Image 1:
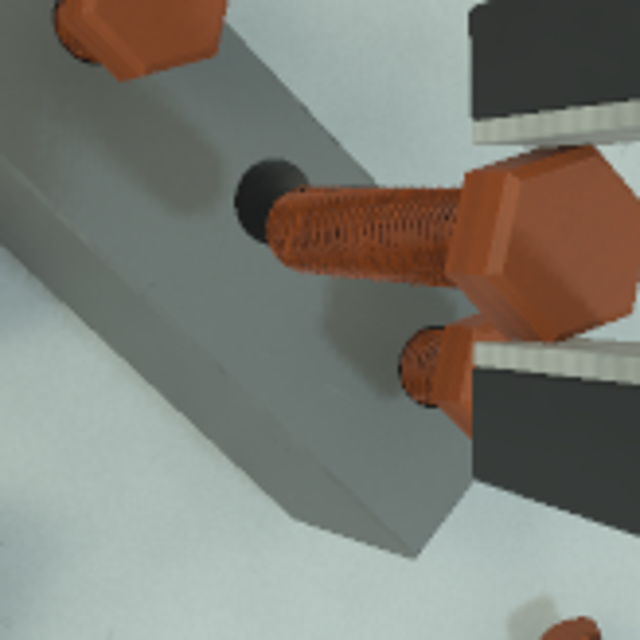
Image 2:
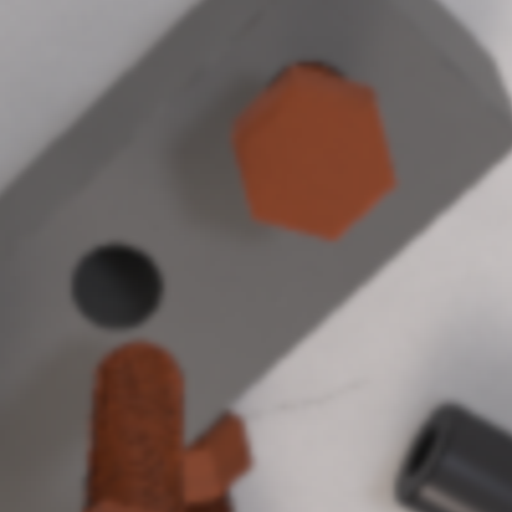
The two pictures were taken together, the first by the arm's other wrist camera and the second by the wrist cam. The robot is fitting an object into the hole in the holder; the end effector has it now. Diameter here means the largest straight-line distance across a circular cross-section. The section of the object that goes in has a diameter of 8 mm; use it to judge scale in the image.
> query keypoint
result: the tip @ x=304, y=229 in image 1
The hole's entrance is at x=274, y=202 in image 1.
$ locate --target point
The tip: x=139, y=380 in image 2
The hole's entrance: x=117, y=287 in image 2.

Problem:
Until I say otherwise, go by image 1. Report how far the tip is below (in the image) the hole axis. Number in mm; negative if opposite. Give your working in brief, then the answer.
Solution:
Tip at x=304, y=229, hole at x=274, y=202
Gap along the axis ≈ 14.5 mm
Pushed straight in, it lands at x=244, y=231
Its miss has a component of 27.7 px toward the bottom of the picture
Scale that way ≈ 10.08 px/mm
Offset = 27.7 / 10.08 = 2.7 mm
Final answer: 2.7
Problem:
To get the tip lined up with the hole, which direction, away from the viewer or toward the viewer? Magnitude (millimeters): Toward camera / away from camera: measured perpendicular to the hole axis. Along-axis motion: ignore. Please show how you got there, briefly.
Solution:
Image 1: tip at x=304, y=229, hole at x=274, y=202
Image 2: tip at x=139, y=380, hole at x=117, y=287
Let g be the gap along the axis, d the offset away from image 1's camera, and s the offset downward in image 1
s ≈ 2.7 mm
In image 1 it looks 2.5 mm out along the axis: 0.39 g + 0.92 d - 0.02 s = 2.5
In image 2 it looks 7.7 mm out along the axis: 0.35 g - 0.92 d - 0.17 s = 7.7
Solving: g = 14.5 mm, d = -3.4 mm
Final answer: Away, 3.4 mm
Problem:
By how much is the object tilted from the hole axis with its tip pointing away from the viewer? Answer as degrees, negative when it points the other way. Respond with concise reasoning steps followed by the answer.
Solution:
Tip at x=304, y=229
30 mm back along its center line: x=466, y=238
If it were straight, that would be at x=465, y=225
The difference has a component of 0.5 px away from the viewer
At about 11.35 px/mm, that's 0.5 / 11.35 = 0.0 mm
Its back end leans asin(0.0 / 30) = 0° that way
Final answer: 0
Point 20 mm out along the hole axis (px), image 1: x=362, y=196
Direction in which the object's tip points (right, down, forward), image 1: [-0.49, -0.03, 0.87]
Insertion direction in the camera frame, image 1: [-0.48, 0.01, 0.88]
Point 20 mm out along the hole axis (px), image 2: x=102, y=368
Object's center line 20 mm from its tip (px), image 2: x=135, y=477
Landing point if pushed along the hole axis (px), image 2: x=147, y=321
